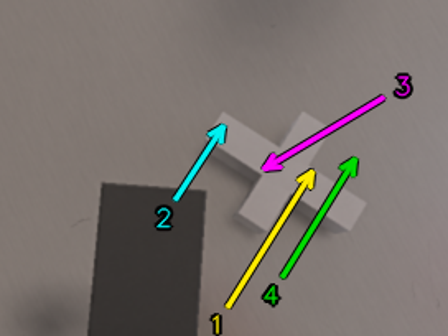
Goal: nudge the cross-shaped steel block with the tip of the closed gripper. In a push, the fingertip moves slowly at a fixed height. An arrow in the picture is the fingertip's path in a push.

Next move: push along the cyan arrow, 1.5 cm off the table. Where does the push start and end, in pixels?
From [175, 199] to [222, 127]

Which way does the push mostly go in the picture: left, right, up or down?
up

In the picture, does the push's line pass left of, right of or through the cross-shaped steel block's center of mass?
Left of it

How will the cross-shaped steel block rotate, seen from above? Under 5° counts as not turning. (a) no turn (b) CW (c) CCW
b
